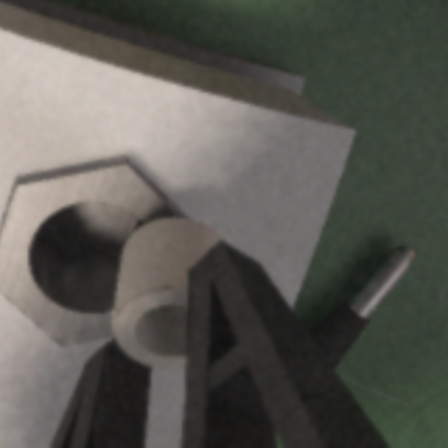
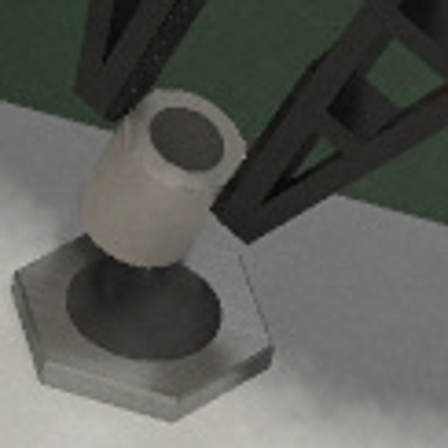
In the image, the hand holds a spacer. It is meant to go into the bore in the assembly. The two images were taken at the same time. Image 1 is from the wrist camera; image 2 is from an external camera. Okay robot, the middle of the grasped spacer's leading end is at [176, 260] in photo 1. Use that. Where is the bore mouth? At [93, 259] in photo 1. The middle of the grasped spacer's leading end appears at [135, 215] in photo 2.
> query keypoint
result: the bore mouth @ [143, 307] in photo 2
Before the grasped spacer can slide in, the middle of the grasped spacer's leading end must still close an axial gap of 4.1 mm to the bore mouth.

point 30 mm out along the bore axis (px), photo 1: [109, 364]
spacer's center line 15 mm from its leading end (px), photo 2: [186, 139]
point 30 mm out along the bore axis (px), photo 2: [182, 108]
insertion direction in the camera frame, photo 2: [0.01, 0.71, 0.71]
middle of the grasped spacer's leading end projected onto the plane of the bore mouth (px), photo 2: [130, 241]
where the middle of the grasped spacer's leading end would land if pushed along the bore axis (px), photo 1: [172, 249]
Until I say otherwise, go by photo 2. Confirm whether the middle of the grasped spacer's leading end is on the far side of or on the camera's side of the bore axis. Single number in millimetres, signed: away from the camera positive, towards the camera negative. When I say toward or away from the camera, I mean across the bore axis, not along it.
+10.6
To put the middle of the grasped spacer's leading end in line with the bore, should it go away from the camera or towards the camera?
towards
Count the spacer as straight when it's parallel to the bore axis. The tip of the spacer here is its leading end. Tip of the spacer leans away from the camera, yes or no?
Yes
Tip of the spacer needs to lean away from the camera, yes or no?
No
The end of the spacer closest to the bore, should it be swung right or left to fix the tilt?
It should be swung right.
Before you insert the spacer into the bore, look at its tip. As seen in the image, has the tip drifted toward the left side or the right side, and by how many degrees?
The left side, 15.5 degrees
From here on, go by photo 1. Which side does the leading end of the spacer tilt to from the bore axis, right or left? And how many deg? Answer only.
right, 12.8°
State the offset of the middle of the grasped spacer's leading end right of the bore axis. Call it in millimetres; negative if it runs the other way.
+10.9
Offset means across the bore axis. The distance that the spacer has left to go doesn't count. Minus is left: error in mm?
10.9 mm
